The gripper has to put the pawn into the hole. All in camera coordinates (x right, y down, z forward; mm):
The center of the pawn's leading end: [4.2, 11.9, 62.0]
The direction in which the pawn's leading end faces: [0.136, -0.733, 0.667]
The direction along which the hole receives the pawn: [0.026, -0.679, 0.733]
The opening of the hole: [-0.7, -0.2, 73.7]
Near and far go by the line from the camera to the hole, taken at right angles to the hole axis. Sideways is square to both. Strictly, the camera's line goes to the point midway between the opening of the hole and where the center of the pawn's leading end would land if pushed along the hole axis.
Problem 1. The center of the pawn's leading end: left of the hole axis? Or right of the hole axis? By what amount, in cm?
0.53 cm right
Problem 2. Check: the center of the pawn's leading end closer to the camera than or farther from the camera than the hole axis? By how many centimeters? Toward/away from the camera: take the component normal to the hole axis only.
0.09 cm farther
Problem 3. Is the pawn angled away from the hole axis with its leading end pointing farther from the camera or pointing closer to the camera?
Closer
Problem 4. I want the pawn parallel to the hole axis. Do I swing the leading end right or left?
Left
